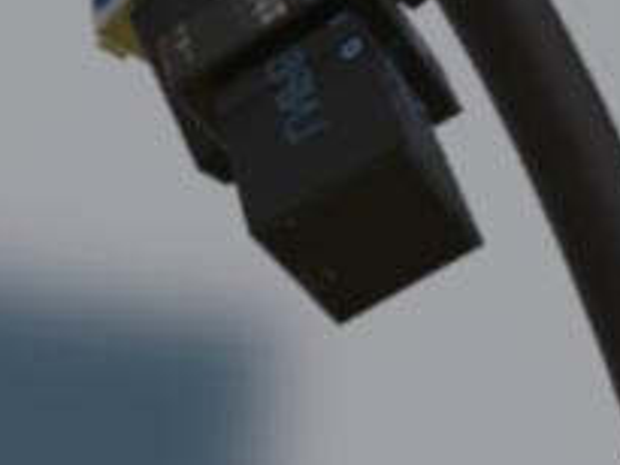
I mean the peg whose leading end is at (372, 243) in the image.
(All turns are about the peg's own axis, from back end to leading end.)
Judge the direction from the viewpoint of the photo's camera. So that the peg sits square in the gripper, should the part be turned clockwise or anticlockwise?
Anticlockwise

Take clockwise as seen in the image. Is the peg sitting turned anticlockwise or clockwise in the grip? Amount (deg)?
15.7° clockwise

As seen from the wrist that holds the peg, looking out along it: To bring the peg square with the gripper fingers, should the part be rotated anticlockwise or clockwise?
Clockwise
